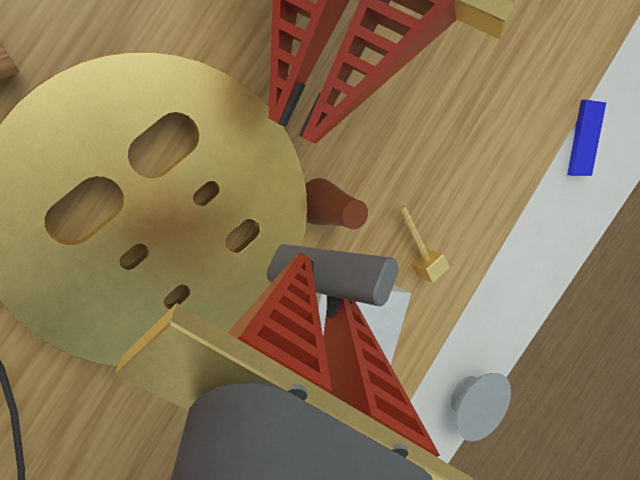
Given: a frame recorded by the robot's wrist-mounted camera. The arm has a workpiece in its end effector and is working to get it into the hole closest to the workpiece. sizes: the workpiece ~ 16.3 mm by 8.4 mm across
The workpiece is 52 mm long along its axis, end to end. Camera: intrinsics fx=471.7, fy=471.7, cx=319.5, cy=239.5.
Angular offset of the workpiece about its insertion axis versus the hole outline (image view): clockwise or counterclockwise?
counterclockwise
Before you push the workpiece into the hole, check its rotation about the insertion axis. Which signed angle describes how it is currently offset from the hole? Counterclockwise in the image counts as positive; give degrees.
+14°
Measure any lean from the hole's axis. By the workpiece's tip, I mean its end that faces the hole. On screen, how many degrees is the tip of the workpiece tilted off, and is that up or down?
6°, down
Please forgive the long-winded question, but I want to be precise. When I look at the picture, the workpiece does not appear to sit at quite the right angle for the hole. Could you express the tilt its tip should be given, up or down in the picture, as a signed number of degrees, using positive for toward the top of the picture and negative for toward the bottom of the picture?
+6°
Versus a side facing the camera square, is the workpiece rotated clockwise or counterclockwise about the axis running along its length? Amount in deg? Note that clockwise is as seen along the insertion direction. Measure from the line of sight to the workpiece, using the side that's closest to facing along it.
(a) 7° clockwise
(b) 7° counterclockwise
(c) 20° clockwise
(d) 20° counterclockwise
c
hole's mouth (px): (243, 236)
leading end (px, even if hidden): (278, 263)
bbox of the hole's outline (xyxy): [225, 219, 260, 252]
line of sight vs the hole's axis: 24°
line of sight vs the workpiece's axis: 42°
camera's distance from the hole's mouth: 22.1 cm
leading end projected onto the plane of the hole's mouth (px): (242, 238)
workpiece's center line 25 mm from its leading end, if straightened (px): (307, 283)
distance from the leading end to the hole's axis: 1 mm
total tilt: 19°
